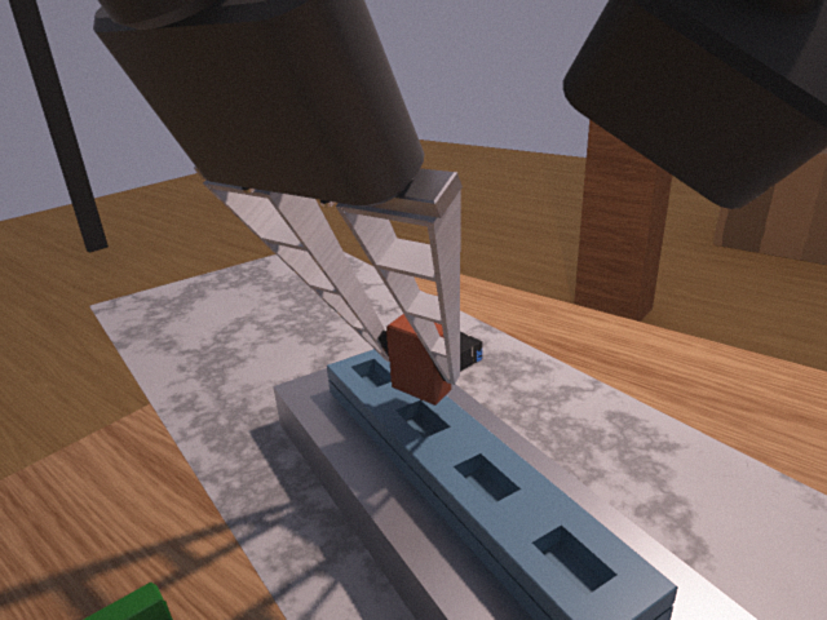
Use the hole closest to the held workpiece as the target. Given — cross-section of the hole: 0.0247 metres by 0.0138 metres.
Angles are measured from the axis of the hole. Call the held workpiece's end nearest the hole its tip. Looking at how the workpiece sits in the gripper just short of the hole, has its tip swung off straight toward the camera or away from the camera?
Its tip has swung 4° away from the camera.

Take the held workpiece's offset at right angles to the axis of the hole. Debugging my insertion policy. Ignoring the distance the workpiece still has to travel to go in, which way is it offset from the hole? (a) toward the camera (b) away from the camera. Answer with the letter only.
b

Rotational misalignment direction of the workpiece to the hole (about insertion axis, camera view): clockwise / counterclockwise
counterclockwise

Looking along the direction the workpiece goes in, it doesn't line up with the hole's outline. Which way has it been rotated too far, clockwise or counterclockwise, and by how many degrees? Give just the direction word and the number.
counterclockwise 22

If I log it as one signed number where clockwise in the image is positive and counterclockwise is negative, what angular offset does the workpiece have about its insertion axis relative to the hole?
-22°
